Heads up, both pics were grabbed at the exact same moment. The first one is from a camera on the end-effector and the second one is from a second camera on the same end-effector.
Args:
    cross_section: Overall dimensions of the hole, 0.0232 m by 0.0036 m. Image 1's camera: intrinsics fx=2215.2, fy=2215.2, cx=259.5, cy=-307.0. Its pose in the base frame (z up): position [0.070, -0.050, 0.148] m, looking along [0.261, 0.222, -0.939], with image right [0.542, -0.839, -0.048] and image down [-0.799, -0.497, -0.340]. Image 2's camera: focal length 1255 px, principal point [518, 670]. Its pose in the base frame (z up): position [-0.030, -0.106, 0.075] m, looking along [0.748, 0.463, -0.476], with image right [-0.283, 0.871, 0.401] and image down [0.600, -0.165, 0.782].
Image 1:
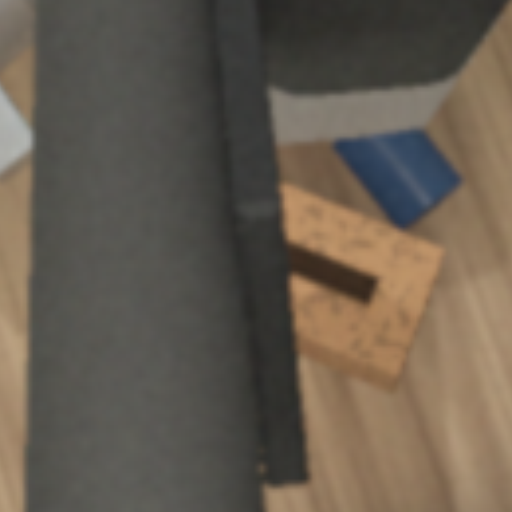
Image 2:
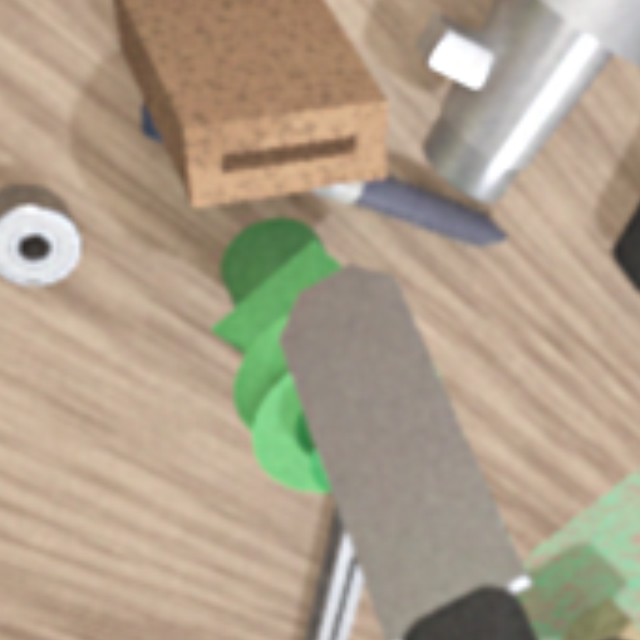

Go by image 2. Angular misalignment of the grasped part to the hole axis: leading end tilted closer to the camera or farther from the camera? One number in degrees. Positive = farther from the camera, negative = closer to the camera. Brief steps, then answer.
If it were straight, the grasped part would be seen about 42° from end-on
It's seen about 41° from end-on
Its back end leans 42 - 41 = 1° closer to the camera, so its leading end points farther from the camera
Answer: 1

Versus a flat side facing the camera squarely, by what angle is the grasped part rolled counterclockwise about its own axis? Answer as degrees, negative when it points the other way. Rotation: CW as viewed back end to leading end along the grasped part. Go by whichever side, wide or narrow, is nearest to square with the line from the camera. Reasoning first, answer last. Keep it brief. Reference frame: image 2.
Across its leading end, its midline runs from [300, 294] to [351, 265]
Square to the camera, that would run from [298, 291] to [353, 269]
So it's rolled about 11° counterclockwise
Answer: 11

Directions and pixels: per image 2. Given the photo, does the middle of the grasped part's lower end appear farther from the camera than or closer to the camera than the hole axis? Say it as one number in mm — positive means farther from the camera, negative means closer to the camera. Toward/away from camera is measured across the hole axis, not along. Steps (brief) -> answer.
Leading end at [325, 280], hole at [290, 154]
Gap along the axis ≈ 18.8 mm
Pushed straight in, it lands at [290, 212]
Its miss has a component of 50.9 px farther from the camera
Scale that way ≈ 4.98 px/mm
Offset = 50.9 / 4.98 = 10.2 mm
Answer: 10.2

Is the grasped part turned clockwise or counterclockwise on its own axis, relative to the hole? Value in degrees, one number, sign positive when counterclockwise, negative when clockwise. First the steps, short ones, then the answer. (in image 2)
Across its leading end, its midline runs from [300, 294] to [351, 265]
Matched to the hole, that would run from [296, 284] to [354, 276]
So it's rolled about 28° counterclockwise
Answer: 28
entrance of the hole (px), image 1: [279, 253]
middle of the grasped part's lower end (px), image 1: [314, 135]
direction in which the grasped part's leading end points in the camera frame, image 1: [-0.02, 0.32, 0.95]
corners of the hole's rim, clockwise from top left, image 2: [221, 154], [355, 135], [355, 154], [223, 173]
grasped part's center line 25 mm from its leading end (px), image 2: [366, 383]
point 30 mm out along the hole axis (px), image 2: [350, 267]
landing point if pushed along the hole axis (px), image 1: [318, 160]

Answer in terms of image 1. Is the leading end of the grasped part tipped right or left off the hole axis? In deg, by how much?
4° left
